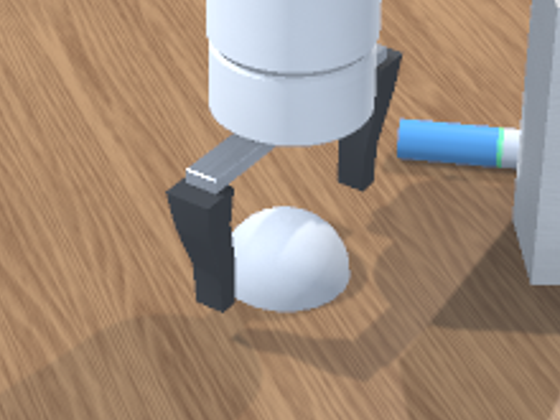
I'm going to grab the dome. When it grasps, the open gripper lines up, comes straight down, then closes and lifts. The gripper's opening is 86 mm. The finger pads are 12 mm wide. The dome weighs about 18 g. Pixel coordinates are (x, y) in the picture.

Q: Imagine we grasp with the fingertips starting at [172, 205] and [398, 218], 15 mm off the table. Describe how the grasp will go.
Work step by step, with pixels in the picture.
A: Way in: clear.
The fingers overlap it by 6 mm from their tips.
They meet a corner or a slope.
That's too steep for friction to hold.
Answer: It slips out of the fingers as they lift.
